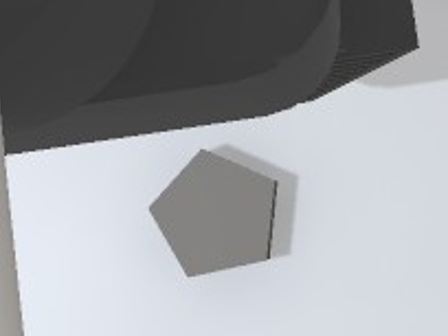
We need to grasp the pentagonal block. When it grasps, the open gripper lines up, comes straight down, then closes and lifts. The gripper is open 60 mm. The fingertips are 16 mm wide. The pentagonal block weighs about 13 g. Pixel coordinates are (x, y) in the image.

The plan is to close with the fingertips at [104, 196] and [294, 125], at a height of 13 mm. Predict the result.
A finger catches its edge, and pushes it aside.
